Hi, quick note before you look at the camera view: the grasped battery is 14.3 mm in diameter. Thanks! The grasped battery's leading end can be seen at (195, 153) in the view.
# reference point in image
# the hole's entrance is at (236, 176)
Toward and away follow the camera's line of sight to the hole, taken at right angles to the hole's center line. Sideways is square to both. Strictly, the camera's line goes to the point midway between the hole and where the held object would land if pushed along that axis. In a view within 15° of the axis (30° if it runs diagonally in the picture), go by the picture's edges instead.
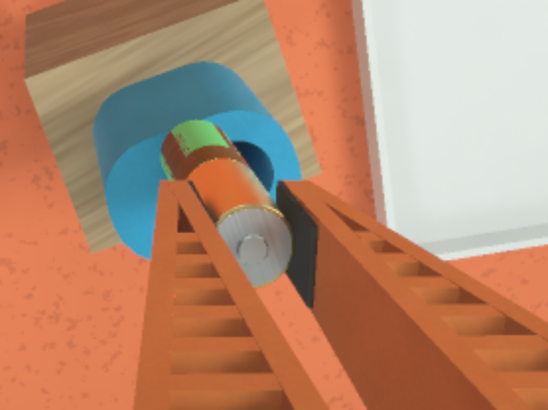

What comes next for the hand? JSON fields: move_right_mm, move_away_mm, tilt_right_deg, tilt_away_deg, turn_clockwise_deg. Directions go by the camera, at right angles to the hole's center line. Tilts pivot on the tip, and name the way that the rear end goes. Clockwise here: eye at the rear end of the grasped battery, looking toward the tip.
{"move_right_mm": 5.0, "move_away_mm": 8.8, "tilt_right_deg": -1, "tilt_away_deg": -1, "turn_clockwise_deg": 0}
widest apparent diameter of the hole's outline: 75 px
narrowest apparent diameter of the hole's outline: 70 px
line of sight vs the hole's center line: 21 deg
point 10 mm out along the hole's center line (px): (245, 192)
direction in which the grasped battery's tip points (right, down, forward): [-0.02, -0.22, 0.98]
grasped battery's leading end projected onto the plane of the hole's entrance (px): (194, 151)
